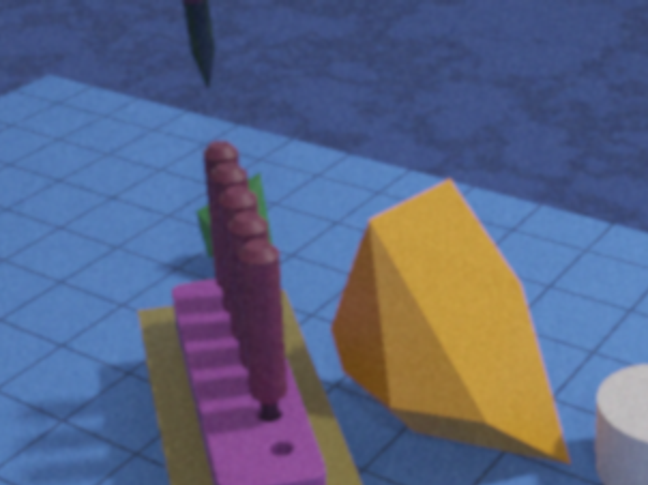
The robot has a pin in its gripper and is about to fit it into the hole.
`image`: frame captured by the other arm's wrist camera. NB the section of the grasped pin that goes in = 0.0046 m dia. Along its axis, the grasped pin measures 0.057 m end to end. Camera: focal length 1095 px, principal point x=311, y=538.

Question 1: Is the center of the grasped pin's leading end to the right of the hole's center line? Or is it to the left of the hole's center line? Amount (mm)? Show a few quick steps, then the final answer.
Leading end at x=208, y=87, hole at x=280, y=447
Gap along the axis ≈ 85.0 mm
Pushed straight in, it lands at x=242, y=449
Its miss has a component of 38.1 px to the left
Scale that way ≈ 4.21 px/mm
Offset = 38.1 / 4.21 = 9.0 mm
Answer: Left, 9.0 mm
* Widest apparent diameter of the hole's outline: 24 px
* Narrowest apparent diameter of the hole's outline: 15 px
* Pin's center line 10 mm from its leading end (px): x=199, y=31
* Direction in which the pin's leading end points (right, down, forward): [0.08, 0.69, 0.72]
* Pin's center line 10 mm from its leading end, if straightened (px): x=202, y=30
